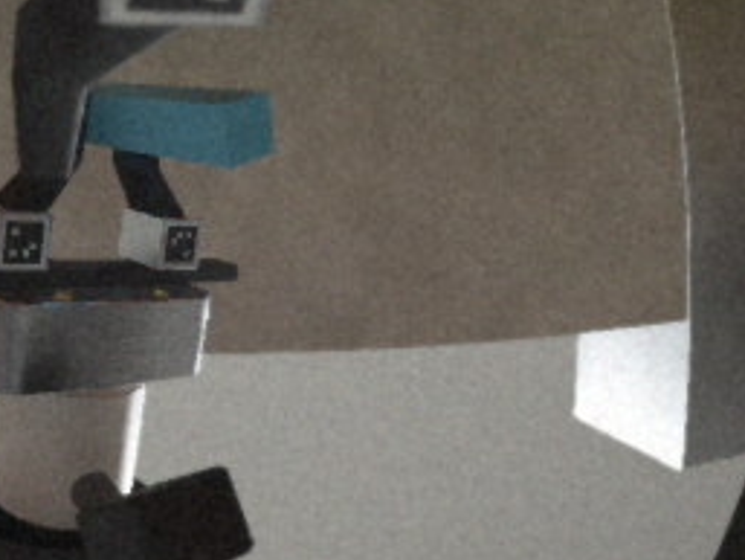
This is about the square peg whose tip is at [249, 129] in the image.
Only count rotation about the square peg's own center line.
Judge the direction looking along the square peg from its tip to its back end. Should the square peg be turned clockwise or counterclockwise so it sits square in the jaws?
clockwise
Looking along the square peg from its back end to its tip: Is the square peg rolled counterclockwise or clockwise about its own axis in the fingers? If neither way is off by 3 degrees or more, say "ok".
clockwise
